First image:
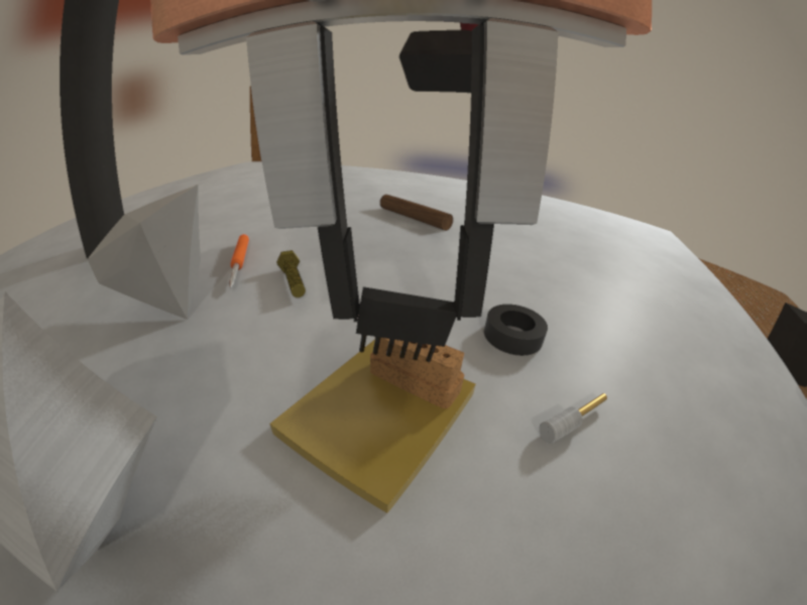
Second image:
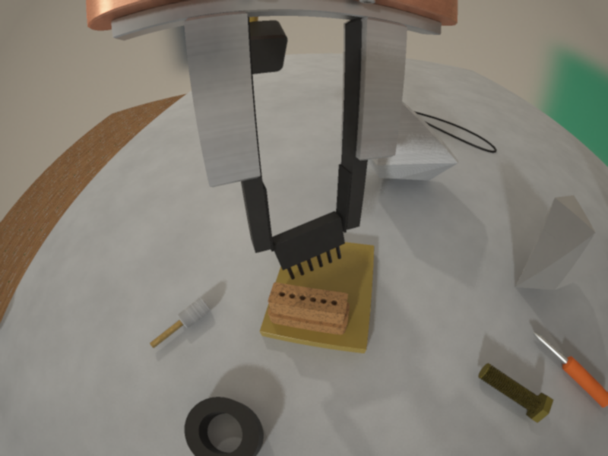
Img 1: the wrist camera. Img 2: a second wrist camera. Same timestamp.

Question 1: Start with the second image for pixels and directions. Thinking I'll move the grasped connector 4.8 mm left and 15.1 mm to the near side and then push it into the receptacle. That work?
Not yet. Swing the grasped connector's upper end 10° right and 4° to the near side, pivoting on its bottom. Turn it 33° clockwise, as seen from its upper end. Then make that move, and slide it straight in.
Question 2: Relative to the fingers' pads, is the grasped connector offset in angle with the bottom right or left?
right
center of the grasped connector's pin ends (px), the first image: (395, 355)
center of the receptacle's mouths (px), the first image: (418, 343)
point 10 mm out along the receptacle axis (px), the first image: (420, 323)
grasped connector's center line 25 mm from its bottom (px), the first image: (408, 304)
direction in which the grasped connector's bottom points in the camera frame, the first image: [-0.19, 0.77, 0.61]
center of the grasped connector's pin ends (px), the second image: (316, 267)
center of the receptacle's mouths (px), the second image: (307, 298)
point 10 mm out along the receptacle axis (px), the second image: (307, 287)
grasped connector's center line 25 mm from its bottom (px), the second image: (305, 231)
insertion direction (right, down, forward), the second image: [0.05, 0.70, 0.72]
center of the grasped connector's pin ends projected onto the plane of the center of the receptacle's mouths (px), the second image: (316, 271)
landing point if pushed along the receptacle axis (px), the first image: (394, 362)
